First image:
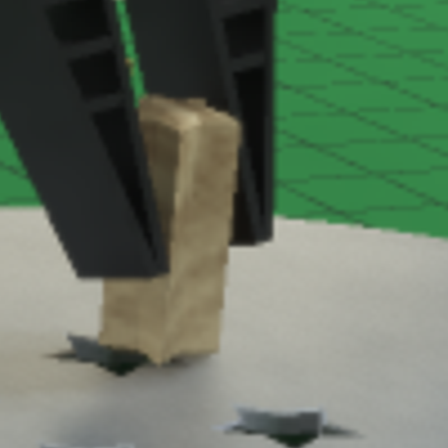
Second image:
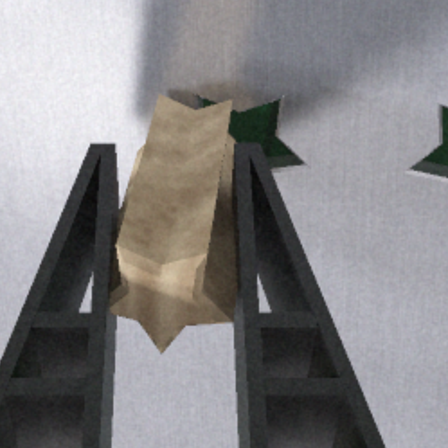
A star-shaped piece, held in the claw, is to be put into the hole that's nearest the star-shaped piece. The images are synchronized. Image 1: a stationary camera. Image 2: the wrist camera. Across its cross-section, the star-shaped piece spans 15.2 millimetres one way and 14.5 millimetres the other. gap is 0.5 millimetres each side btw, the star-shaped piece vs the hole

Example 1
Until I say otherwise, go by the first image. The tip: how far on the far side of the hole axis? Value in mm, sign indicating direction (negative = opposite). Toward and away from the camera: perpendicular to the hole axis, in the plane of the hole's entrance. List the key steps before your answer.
The first image: tip at (157, 348), hole at (114, 353)
The second image: tip at (195, 135), hole at (239, 146)
Let g be the gap along the axis, d the offset away from the first image's camera, and s the offset to the right in the first image
s ≈ 5.3 mm
In the first image it looks 1.1 mm out along the axis: 0.96 g + 0.29 d = 1.1
In the second image it looks -5.8 mm across the axis (right is positive): -0.55 d - 0.83 s = -5.8
Solving: g = 0.4 mm, d = 2.5 mm
Final answer: 2.5
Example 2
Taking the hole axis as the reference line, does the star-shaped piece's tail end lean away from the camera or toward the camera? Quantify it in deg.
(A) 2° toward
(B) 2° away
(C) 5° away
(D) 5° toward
A
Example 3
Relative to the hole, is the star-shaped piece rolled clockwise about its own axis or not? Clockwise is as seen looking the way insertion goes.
Yes
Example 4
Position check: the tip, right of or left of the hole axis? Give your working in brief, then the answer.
Tip at (157, 348), hole at (114, 353)
Gap along the axis ≈ 0.4 mm
Pushed straight in, it lands at (157, 351)
Its miss has a component of 42.1 px right
Scale that way ≈ 7.9 px/mm
Offset = 42.1 / 7.9 = 5.3 mm
Final answer: Right
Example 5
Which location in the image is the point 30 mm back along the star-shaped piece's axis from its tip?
(177, 121)
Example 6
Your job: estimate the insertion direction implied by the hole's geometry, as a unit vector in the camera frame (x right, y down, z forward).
[-0.05, 0.97, 0.26]
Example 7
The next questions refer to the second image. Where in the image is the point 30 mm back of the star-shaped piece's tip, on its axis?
(162, 291)
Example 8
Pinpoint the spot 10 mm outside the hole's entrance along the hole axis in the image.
(232, 193)
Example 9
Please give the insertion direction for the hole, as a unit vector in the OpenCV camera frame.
[0.14, -0.48, 0.86]
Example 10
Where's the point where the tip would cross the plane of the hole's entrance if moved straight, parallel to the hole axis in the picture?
(196, 133)
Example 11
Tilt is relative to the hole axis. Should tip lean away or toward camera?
toward
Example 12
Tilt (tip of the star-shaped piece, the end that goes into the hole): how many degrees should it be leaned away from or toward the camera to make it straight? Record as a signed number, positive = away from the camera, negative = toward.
-2°
